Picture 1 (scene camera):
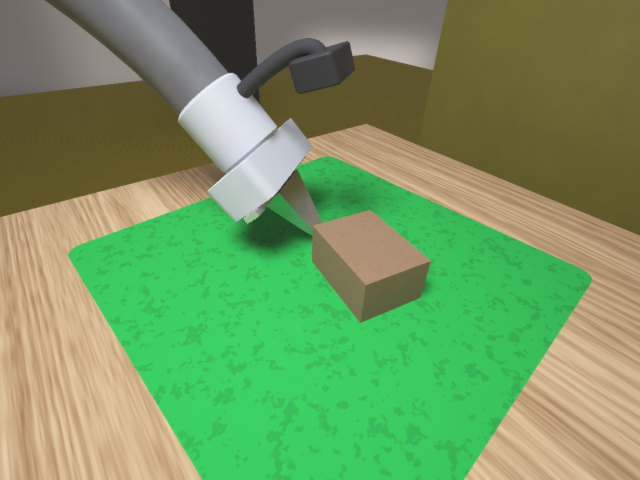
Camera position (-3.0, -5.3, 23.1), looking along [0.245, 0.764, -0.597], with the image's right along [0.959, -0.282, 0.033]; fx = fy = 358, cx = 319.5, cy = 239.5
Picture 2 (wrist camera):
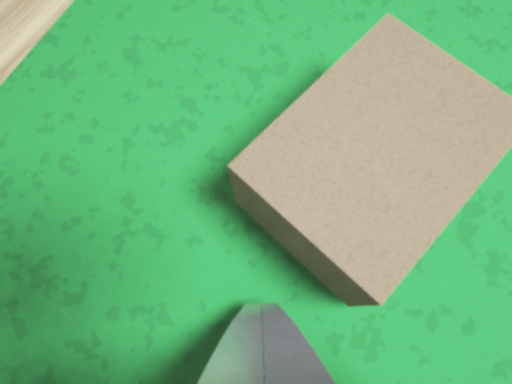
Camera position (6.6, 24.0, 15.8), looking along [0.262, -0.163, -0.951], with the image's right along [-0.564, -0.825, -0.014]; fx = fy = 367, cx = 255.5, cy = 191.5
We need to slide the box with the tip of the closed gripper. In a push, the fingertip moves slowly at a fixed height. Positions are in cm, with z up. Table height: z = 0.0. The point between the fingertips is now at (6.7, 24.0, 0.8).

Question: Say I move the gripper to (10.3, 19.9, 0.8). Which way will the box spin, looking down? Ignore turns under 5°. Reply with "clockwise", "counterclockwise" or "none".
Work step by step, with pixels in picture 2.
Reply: The push goes from (261, 308) to (290, 180).
In picture 2, it goes mostly up.
The center of mass is at (367, 163). Projected to the push's height, it's at (359, 175).
The push's line passes left of the center of mass.
Pushing up, left of the center of mass, turns it clockwise.
Answer: clockwise
